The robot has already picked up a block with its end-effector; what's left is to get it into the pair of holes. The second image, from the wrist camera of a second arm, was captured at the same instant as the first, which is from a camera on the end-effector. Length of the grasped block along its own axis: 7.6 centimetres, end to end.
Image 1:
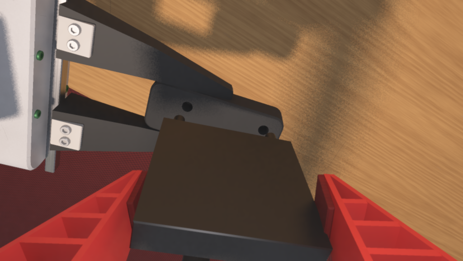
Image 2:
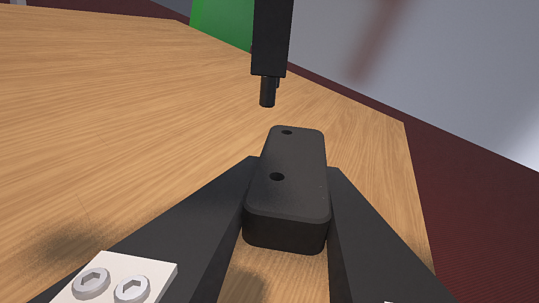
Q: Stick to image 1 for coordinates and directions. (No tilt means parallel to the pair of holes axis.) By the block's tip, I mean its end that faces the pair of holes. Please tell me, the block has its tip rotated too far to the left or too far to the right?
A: Too far to the left.
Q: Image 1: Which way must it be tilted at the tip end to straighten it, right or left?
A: right
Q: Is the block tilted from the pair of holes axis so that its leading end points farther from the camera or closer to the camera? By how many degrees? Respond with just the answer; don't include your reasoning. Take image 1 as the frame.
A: 1° closer
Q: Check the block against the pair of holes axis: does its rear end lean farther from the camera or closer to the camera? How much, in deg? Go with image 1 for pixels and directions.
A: 1° farther
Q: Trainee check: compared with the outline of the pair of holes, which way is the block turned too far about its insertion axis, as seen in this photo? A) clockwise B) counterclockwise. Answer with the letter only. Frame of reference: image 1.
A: B
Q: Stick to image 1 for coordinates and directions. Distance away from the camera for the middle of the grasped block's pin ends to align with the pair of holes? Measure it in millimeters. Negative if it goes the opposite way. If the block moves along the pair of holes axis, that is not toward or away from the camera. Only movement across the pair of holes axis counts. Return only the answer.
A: 7.7
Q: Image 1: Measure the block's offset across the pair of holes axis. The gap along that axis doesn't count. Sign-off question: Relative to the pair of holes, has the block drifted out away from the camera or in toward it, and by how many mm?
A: In toward the camera, 7.7 mm
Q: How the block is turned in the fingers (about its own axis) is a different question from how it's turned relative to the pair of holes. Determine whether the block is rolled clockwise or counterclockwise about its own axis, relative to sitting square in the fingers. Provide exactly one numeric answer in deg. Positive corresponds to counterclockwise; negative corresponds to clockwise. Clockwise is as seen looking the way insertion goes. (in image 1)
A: -14
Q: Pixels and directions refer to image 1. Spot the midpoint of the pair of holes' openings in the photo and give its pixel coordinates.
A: (225, 118)
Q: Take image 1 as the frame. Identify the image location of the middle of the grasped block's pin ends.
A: (225, 128)
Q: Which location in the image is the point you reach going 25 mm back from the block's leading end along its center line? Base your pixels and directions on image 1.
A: (227, 155)
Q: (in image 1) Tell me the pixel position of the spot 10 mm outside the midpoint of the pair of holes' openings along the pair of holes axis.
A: (224, 126)
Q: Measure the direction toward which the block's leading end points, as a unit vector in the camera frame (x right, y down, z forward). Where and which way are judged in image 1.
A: [-0.04, -0.48, 0.88]
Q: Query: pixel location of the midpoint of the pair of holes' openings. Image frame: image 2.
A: (282, 150)
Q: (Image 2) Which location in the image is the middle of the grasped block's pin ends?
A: (270, 95)
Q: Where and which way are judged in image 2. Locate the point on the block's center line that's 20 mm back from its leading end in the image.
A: (275, 46)
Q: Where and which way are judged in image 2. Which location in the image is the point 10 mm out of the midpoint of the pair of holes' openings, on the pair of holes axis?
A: (284, 131)
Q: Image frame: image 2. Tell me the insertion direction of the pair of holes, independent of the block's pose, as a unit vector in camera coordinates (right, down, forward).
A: [-0.07, 0.88, 0.46]
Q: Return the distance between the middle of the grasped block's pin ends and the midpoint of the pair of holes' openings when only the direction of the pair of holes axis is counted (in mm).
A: 26.7
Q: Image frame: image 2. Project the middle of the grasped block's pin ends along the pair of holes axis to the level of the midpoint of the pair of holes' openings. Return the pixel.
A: (266, 149)
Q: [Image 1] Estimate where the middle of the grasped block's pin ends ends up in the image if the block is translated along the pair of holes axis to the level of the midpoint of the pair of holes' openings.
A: (228, 106)
